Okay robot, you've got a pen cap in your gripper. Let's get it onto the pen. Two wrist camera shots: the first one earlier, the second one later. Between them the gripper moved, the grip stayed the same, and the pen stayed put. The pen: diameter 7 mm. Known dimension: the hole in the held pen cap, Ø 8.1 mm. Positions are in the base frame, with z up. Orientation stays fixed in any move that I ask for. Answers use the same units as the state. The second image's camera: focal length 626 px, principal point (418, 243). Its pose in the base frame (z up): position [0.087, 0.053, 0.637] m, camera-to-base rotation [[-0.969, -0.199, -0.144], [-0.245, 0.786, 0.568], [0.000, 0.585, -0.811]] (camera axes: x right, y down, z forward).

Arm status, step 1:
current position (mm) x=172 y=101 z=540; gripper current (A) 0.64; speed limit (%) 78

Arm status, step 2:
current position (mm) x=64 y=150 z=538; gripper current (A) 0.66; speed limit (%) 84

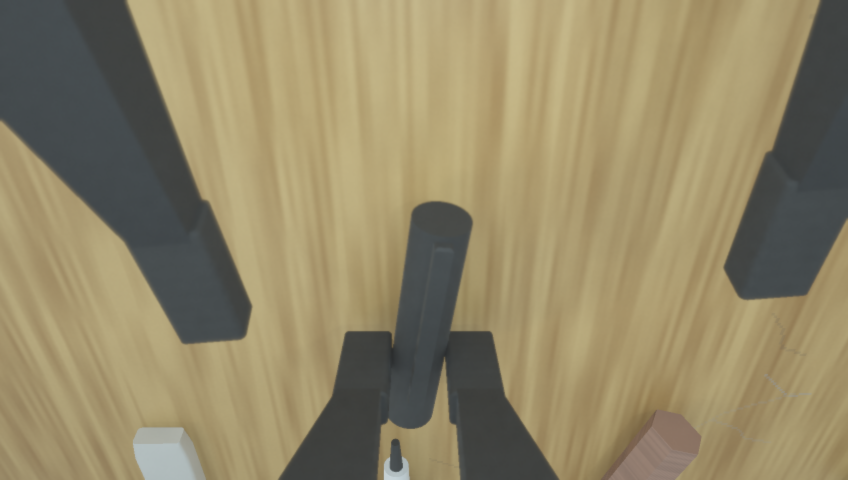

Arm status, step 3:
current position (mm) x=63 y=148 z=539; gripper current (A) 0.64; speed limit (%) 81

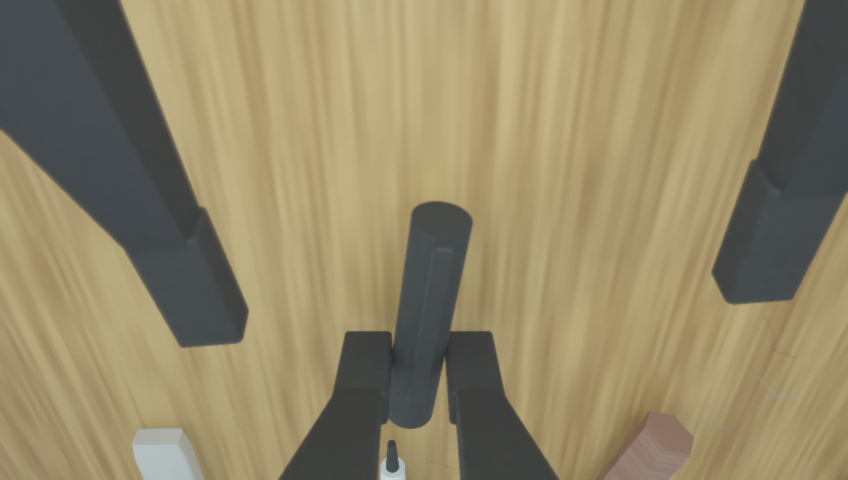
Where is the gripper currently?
x=63 y=148 z=539

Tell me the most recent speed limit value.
81%
